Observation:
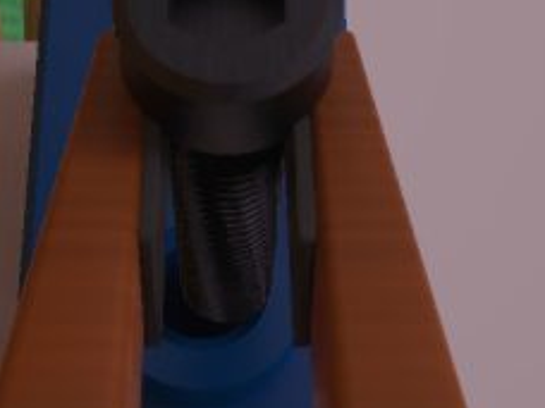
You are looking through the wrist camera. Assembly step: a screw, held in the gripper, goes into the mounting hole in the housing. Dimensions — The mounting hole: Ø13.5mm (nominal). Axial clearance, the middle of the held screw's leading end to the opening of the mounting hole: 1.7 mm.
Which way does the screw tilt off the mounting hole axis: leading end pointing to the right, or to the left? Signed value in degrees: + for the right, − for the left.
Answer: 0
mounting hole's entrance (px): (202, 283)
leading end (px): (226, 280)
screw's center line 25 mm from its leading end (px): (226, 211)
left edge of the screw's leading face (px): (182, 280)
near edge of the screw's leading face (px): (227, 324)
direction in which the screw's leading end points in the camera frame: [0.00, 0.48, 0.88]
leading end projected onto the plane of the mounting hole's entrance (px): (226, 284)
